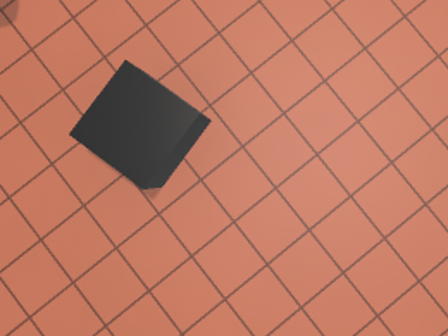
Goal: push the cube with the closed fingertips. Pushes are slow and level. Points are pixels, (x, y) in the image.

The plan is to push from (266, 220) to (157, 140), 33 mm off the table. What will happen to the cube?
It slides along with almost no turn.
